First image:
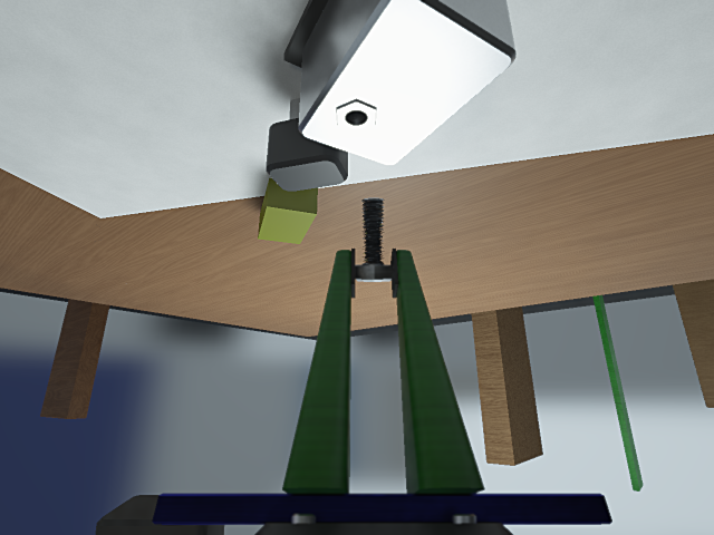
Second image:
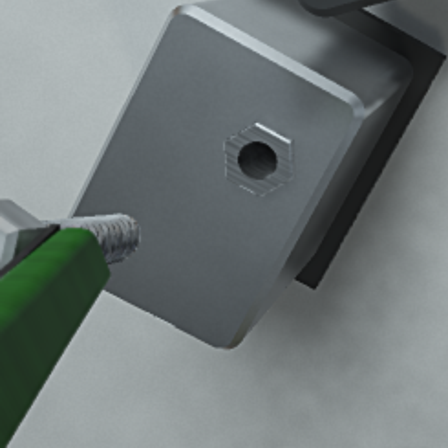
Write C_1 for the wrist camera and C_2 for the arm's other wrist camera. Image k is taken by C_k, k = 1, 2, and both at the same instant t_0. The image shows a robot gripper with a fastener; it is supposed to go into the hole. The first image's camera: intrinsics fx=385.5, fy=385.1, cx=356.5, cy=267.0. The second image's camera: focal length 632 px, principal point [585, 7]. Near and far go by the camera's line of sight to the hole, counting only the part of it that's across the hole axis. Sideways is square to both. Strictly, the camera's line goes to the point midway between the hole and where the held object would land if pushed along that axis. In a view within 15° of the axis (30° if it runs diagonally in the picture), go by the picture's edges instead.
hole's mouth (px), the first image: [356, 118]
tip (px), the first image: [372, 199]
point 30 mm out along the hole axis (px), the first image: [356, 188]
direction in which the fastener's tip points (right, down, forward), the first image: [-0.01, -1.00, -0.05]
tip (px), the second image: [118, 238]
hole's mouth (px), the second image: [257, 160]
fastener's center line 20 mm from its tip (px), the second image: [15, 252]
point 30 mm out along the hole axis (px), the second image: [170, 222]
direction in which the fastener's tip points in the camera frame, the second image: [0.01, 0.25, 0.97]
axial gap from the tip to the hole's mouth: 35 mm
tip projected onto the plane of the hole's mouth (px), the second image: [232, 163]
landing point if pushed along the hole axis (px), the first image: [371, 117]

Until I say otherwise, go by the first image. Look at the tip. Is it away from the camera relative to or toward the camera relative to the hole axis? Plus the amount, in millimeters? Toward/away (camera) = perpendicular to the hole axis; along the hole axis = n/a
0 mm

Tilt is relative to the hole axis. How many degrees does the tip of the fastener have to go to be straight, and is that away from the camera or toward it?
21.7°, away from the camera

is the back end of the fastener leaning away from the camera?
yes

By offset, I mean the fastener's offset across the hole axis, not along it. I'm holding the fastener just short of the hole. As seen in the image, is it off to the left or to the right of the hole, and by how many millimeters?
To the right, 6 mm

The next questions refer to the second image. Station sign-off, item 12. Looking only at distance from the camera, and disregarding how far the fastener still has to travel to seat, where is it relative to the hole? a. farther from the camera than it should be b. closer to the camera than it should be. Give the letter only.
a

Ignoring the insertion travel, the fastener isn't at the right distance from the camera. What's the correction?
Bring it closer to the camera.
